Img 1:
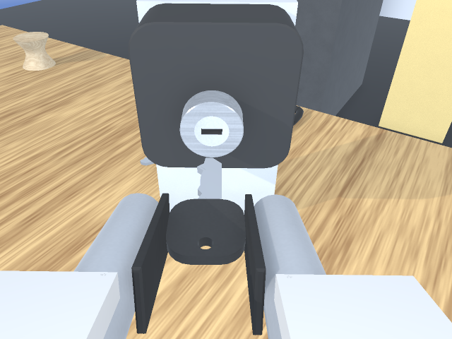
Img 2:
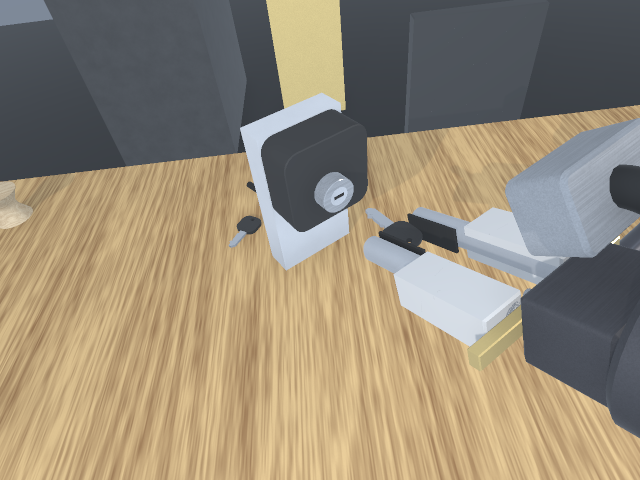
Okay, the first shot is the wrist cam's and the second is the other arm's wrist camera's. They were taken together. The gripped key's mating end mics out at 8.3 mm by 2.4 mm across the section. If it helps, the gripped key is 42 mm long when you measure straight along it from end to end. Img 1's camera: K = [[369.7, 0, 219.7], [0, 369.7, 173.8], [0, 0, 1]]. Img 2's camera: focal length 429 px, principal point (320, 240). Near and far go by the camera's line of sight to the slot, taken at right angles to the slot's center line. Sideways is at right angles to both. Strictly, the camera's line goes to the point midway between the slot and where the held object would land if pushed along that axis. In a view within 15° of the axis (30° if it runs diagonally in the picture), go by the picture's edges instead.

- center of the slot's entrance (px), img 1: (211, 131)
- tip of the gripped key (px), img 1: (209, 160)
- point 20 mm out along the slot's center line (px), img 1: (210, 159)
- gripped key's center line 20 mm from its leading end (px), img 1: (207, 201)
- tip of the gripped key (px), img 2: (366, 210)
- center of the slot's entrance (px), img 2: (339, 196)
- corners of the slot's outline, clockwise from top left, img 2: (334, 197), (344, 191), (344, 195), (334, 200)
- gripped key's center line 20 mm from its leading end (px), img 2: (388, 226)
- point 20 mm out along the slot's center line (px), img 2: (357, 210)
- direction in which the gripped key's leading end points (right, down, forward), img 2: [-0.60, -0.54, 0.59]
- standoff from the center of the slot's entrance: 29 mm
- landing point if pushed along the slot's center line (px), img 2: (338, 189)
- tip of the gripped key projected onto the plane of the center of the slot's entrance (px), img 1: (211, 118)
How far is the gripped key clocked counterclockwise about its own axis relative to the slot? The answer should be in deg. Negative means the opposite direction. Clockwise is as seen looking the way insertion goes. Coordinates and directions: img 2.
0
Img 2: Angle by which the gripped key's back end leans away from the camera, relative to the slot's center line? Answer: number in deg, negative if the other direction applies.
1
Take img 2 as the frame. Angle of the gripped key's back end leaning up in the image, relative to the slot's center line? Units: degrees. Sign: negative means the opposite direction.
0
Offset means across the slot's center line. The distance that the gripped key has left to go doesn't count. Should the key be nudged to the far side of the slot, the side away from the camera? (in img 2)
Yes
